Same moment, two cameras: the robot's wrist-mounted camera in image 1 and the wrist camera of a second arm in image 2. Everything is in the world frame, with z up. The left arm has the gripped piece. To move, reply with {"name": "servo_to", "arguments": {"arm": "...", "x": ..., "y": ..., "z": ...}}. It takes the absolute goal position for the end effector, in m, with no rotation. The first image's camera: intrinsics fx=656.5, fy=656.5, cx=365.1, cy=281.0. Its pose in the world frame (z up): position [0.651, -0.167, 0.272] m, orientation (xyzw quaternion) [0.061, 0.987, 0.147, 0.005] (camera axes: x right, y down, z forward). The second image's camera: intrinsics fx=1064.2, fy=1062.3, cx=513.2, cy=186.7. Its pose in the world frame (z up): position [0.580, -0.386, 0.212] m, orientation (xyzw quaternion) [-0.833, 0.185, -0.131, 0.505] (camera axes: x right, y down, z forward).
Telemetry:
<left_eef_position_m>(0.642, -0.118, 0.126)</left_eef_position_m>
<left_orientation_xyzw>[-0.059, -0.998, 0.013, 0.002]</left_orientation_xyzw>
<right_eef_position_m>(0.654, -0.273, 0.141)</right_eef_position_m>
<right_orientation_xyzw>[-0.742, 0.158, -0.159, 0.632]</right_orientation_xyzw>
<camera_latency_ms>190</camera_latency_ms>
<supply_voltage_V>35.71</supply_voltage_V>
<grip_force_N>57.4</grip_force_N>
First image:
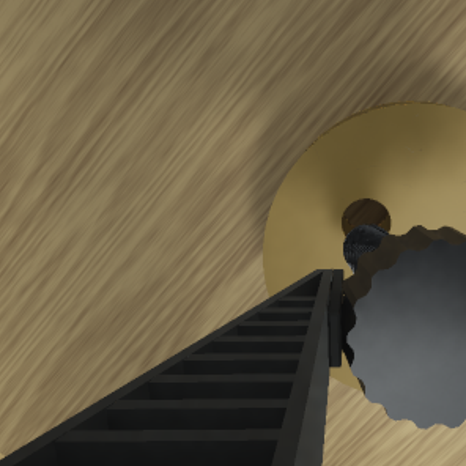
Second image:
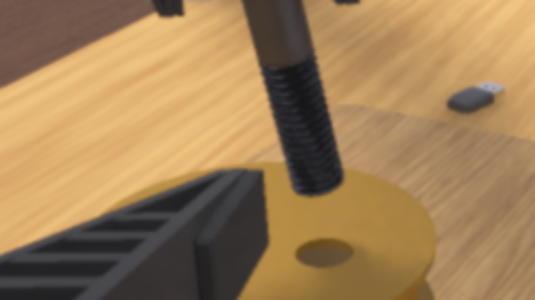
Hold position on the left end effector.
{"name": "servo_to", "arguments": {"arm": "left", "x": 0.642, "y": -0.118, "z": 0.126}}
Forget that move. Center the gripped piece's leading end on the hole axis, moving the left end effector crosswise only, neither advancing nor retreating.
{"name": "servo_to", "arguments": {"arm": "left", "x": 0.642, "y": -0.121, "z": 0.126}}
